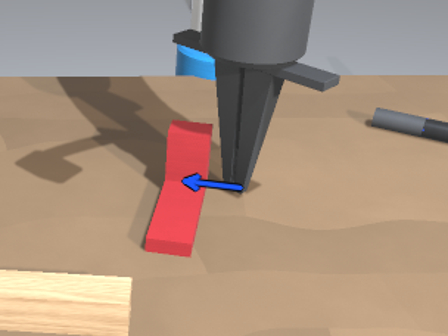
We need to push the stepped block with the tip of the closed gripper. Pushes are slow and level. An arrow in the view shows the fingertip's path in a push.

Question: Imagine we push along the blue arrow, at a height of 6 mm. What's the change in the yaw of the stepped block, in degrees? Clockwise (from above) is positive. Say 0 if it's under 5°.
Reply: -33
